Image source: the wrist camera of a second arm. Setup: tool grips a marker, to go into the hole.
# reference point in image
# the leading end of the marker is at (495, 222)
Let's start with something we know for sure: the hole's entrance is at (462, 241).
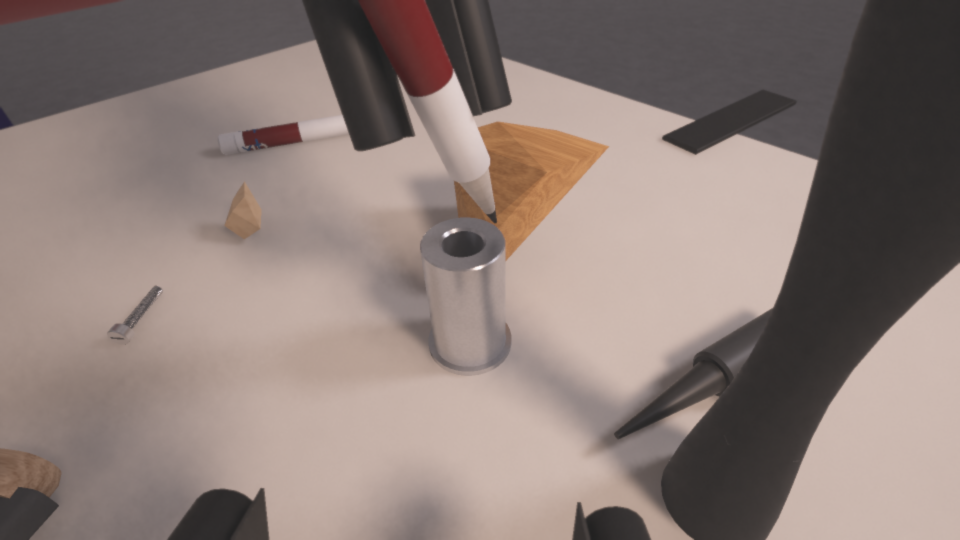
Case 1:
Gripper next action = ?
Swing the marker's back end 16.4° right and 13.0° to the far side, pivoting on its leading end. Move the marker 10 mm left and 4 mm to the near side. Then guide it straight in.
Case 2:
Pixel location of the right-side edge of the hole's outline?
(483, 240)
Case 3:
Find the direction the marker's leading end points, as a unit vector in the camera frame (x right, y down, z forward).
[0.31, 0.54, 0.78]
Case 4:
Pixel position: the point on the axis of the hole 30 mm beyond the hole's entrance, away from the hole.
(455, 150)
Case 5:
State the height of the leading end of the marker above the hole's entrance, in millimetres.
3 mm
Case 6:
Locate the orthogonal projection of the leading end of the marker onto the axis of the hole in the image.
(461, 232)
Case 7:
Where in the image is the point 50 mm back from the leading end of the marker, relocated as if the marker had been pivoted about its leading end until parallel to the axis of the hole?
(491, 47)
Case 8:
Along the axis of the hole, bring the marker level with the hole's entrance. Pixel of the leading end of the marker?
(495, 231)
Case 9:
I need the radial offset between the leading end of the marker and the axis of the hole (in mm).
11 mm
